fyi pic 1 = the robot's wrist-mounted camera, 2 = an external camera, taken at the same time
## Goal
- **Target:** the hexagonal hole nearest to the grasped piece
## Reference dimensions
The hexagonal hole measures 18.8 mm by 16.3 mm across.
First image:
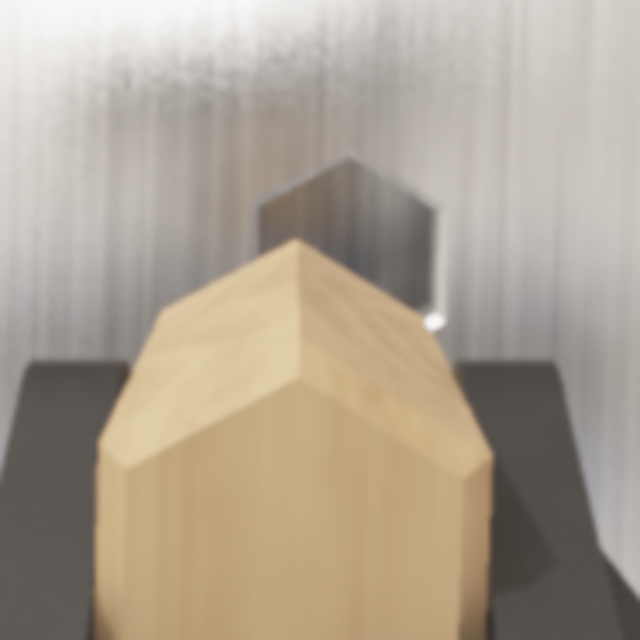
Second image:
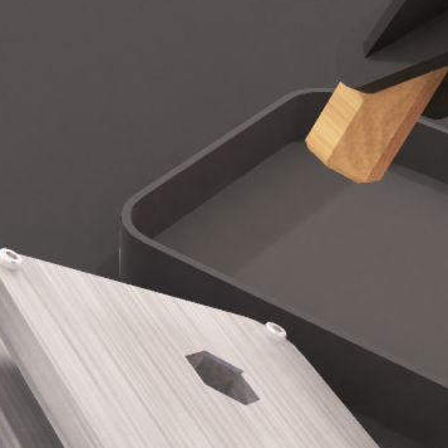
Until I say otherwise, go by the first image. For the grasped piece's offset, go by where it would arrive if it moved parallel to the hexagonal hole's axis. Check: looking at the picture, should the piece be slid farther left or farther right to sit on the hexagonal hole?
Farther right
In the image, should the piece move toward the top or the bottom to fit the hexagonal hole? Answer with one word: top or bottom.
top
